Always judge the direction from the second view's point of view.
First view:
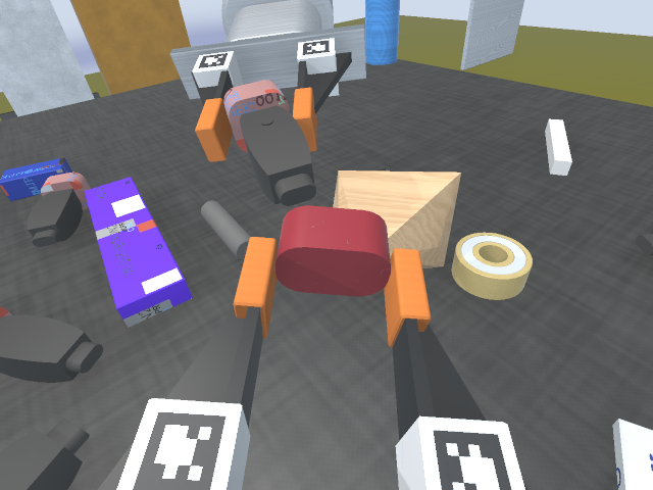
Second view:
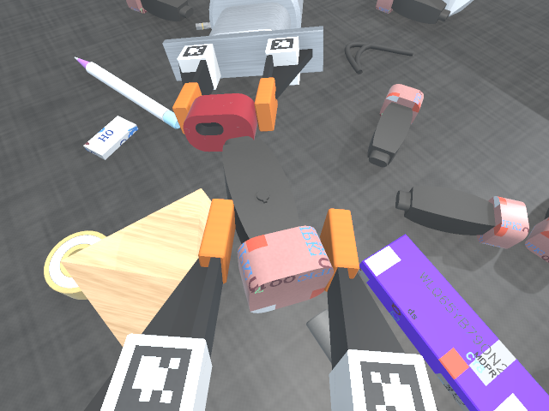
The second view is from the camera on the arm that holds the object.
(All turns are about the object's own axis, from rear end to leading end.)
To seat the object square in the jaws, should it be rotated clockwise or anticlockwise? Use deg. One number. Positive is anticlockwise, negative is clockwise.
-2
